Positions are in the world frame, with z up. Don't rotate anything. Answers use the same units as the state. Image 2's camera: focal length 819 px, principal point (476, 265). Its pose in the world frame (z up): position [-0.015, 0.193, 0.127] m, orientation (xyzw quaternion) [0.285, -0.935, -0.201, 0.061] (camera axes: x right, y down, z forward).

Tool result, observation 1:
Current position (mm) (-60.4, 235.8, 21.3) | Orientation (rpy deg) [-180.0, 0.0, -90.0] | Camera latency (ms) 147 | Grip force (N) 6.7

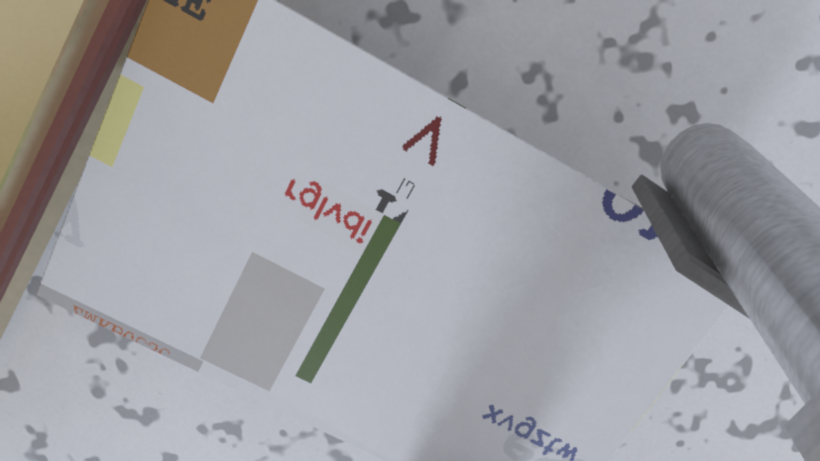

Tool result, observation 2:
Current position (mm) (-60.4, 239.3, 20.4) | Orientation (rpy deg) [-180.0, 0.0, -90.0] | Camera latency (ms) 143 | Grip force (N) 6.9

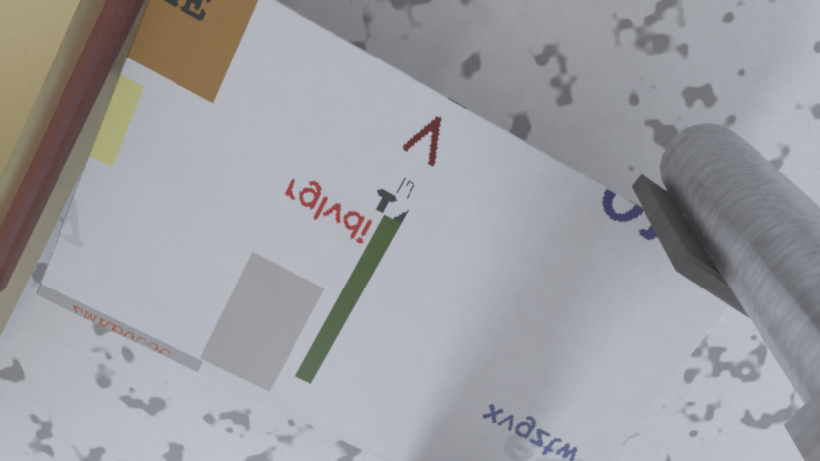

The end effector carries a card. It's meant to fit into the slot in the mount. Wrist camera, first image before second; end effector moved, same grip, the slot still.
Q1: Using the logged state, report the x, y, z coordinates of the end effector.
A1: (-60.4, 239.3, 20.4)
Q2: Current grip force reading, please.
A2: 6.9 N
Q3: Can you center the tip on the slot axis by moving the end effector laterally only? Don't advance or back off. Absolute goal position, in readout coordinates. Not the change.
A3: (-60.4, 240.6, 20.1)
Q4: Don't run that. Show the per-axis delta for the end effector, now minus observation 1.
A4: (0.0, 3.5, -0.9)
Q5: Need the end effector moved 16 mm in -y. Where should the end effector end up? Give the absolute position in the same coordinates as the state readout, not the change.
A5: (-60.4, 223.3, 20.4)
